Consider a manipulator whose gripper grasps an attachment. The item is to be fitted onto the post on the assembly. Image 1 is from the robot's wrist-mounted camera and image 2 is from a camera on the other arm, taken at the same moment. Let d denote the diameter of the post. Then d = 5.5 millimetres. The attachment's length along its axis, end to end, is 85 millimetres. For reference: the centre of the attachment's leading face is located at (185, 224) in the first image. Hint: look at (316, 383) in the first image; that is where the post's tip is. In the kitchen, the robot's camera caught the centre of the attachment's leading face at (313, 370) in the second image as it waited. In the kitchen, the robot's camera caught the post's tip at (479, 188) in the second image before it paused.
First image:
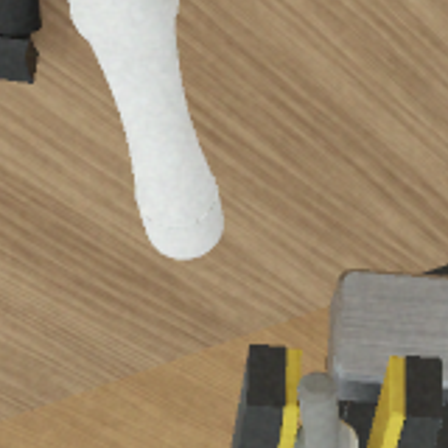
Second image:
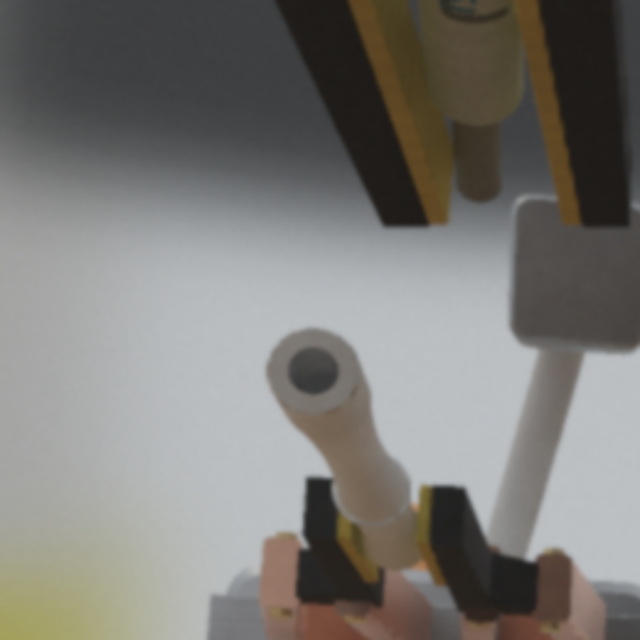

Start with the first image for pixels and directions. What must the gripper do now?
Tilt the attachment's back end 11° away from the camera, pivoting on its leading end. Shift the attachment 14.3 mm right and 25.0 mm towards the camera. Then push it straight on.

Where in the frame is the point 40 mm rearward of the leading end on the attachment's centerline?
(141, 67)

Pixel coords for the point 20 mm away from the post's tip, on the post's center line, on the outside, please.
(305, 301)

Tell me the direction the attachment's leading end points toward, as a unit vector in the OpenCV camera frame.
[0.00, 0.28, 0.96]

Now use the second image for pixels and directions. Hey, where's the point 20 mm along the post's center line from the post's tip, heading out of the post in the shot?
(483, 284)

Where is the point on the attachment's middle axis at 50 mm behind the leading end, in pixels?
(370, 484)

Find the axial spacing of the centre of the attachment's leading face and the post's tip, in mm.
8.4 mm

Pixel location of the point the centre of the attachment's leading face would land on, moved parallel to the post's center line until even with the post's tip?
(303, 332)

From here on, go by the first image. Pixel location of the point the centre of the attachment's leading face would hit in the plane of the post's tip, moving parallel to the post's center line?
(193, 260)

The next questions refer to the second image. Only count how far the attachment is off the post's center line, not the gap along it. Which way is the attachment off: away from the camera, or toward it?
toward

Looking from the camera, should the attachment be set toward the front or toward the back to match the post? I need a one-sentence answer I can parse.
It should be set toward the back.
